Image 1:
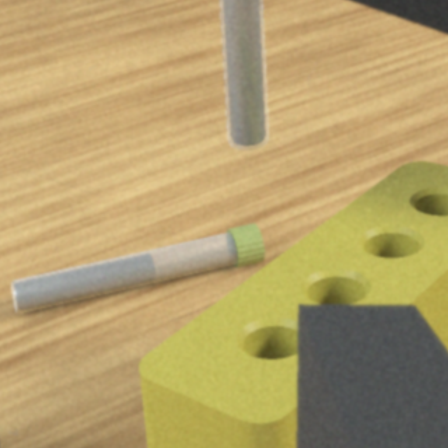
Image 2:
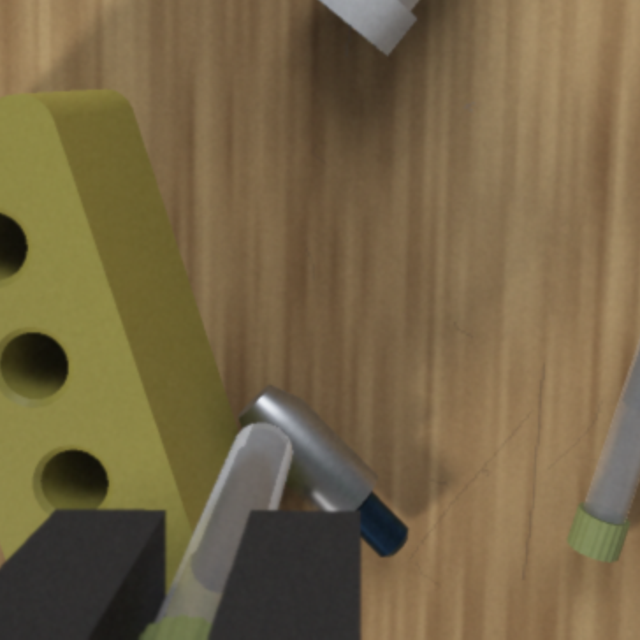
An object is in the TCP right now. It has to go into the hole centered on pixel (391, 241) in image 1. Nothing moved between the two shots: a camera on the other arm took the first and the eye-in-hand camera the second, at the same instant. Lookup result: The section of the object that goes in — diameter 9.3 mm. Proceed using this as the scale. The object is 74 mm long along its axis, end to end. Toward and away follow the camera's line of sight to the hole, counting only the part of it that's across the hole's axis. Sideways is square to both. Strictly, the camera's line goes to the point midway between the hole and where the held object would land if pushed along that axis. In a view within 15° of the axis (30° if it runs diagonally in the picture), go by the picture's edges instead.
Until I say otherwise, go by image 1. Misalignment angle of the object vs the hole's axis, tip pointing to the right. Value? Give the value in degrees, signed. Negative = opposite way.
-1

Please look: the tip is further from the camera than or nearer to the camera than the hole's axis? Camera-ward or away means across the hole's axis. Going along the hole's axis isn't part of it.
Further

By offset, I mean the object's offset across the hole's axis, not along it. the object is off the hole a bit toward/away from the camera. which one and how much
away, 20.1 mm
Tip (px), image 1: (248, 142)
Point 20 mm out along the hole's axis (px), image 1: (388, 155)
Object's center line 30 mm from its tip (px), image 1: (242, 16)
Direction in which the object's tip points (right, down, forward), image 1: [0.06, 0.95, 0.30]
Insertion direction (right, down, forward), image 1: [0.08, 0.95, 0.30]
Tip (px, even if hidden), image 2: (263, 449)
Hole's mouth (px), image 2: (73, 484)
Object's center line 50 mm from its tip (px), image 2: (210, 597)
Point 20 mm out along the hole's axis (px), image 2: (37, 530)
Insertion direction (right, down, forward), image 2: [0.02, -0.12, 0.99]
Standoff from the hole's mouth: 15.0 mm
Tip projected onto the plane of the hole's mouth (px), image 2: (273, 421)
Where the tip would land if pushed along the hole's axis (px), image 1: (253, 202)

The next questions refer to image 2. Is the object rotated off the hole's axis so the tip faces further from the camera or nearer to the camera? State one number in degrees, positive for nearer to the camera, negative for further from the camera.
1
